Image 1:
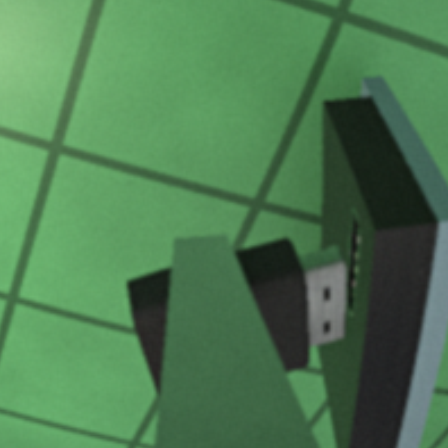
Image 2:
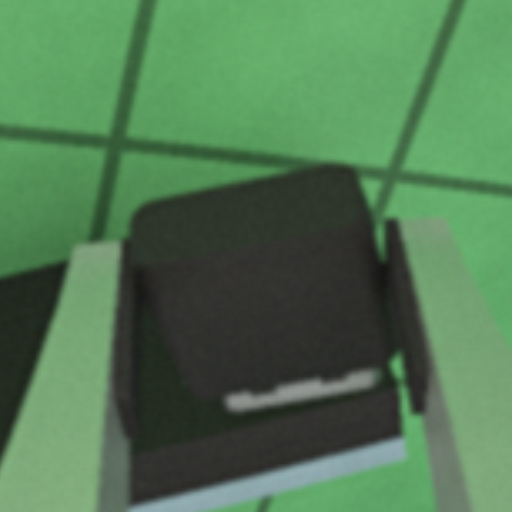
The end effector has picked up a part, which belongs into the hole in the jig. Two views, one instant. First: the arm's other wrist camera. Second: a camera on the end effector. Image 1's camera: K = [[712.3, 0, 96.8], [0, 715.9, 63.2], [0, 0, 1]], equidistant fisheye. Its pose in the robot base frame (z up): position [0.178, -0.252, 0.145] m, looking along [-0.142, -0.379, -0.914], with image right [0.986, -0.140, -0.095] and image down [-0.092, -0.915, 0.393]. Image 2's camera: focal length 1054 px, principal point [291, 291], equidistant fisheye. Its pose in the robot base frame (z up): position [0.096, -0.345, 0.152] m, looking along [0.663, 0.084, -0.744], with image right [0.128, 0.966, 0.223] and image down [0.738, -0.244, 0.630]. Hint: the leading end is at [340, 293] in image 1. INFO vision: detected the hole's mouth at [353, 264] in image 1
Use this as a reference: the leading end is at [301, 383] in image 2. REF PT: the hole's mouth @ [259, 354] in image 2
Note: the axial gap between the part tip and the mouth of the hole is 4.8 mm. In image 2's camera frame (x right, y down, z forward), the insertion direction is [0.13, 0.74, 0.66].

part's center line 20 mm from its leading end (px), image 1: [226, 325]
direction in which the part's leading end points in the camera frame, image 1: [0.97, -0.24, -0.05]
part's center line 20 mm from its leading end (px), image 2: [270, 292]
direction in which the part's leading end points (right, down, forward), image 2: [0.20, 0.61, 0.76]
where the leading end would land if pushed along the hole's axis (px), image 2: [306, 406]
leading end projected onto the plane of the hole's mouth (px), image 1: [368, 290]
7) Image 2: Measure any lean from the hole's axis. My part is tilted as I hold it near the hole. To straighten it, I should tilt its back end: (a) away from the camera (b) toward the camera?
a
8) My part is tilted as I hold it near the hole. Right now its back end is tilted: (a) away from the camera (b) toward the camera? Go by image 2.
b
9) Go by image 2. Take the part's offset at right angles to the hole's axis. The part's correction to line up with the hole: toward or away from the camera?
Away
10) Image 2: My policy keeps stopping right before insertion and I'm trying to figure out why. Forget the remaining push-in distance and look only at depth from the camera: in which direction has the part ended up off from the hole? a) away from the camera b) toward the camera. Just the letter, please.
b
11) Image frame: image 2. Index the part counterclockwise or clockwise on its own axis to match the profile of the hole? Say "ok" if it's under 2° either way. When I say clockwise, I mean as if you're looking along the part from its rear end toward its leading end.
counterclockwise
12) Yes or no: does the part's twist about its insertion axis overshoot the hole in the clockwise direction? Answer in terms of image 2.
Yes
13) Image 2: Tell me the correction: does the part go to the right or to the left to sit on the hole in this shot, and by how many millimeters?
To the left, 5.1 millimeters
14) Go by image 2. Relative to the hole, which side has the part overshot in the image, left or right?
Right
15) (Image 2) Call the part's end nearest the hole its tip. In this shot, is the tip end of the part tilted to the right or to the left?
It's tilted to the right.
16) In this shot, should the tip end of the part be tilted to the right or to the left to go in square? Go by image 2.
It should be tilted to the left.
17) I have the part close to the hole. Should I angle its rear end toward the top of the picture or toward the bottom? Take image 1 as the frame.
Top
